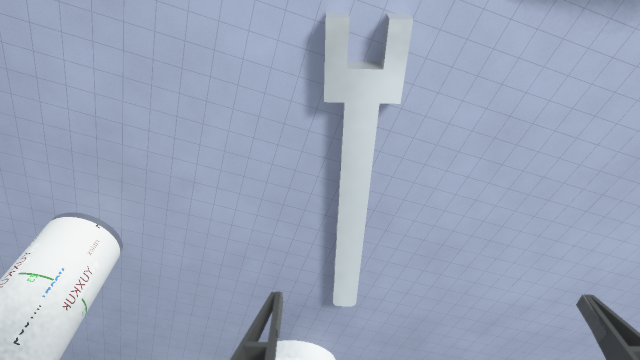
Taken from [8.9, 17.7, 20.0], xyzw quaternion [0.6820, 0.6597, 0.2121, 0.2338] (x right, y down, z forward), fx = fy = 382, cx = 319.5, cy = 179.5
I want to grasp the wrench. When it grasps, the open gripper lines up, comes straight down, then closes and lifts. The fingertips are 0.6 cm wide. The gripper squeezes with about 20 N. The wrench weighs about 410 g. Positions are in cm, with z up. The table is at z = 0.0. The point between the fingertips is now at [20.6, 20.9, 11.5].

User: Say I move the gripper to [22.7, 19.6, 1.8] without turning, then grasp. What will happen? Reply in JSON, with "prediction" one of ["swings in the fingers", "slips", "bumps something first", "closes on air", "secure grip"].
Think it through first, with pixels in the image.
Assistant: Open fingertips: [280, 181] and [457, 181]
Their height above the table: 1.8 cm
Way in: clear.
Between the pads: nothing. They close 0.7 cm short of it.
Answer: {"prediction": "closes on air"}
